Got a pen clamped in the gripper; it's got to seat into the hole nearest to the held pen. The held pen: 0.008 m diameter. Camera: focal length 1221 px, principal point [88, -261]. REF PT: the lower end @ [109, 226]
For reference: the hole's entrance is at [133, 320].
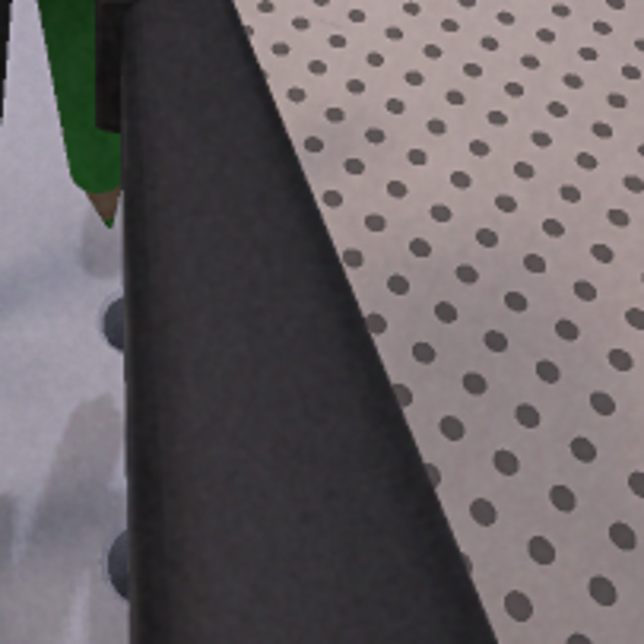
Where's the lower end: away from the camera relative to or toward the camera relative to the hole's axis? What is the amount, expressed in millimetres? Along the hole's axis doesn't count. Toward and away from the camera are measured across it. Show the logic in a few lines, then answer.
Lower end at [109, 226], hole at [133, 320]
Gap along the axis ≈ 25.5 mm
Pushed straight in, it lands at [117, 332]
Its miss has a component of 10.7 px toward the camera
Scale that way ≈ 6.41 px/mm
Offset = 10.7 / 6.41 = 1.7 mm
Answer: Toward, 1.7 mm
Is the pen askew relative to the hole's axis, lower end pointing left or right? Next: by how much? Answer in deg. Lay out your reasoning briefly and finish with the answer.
Lower end at [109, 226]
30 mm back along its center line: [84, 78]
If it were straight, that would be at [99, 77]
The difference has a component of 15.0 px left
At about 8.13 px/mm, that's 15.0 / 8.13 = 1.8 mm
Its tail end leans asin(1.8 / 30) = 3° that way, so its lower end points right
Answer: Right, 3°
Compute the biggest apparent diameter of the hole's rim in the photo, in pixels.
62 px
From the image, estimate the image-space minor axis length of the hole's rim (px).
58 px
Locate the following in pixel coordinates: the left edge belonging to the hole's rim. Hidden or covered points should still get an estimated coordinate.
[102, 322]
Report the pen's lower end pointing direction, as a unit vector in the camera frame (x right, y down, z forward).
[0.11, 0.83, 0.55]
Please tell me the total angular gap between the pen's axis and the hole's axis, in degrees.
4°
